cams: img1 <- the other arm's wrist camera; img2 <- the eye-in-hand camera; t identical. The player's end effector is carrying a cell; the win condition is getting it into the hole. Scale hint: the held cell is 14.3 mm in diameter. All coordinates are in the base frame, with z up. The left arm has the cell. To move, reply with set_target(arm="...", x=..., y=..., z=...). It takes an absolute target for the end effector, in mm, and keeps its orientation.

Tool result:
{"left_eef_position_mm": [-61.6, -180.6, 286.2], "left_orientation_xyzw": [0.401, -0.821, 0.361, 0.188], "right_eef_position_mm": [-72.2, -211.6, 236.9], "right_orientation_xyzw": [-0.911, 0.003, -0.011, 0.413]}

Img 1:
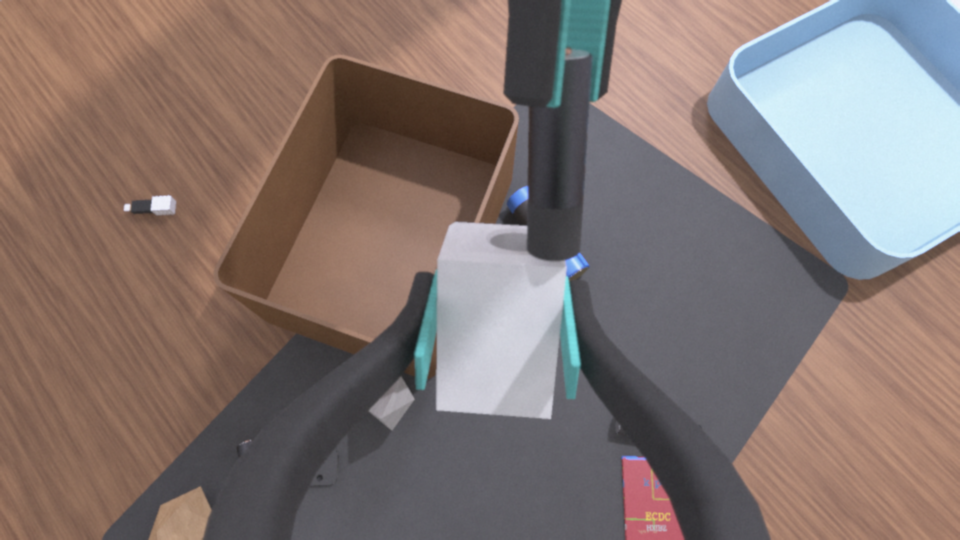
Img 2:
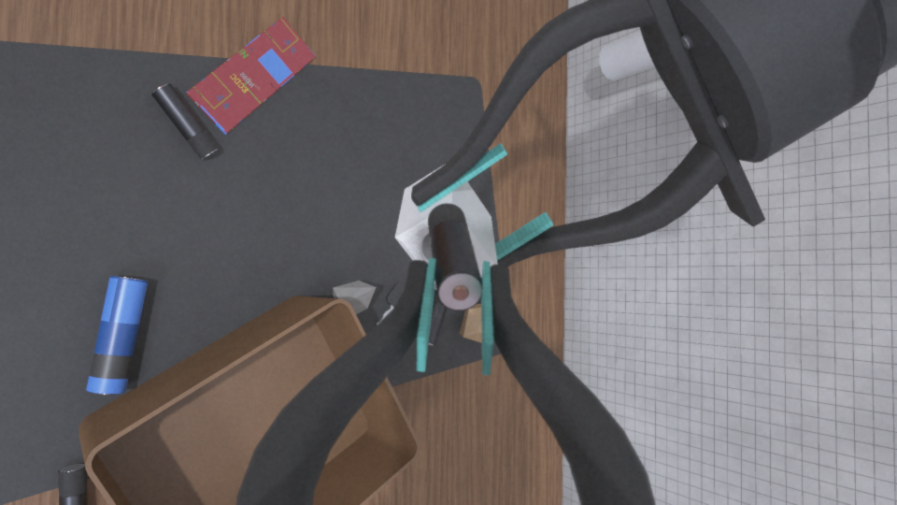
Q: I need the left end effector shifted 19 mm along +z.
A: set_target(arm="left", x=-61.6, y=-180.6, z=305.2)
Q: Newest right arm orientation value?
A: [-0.911, 0.003, -0.011, 0.413]
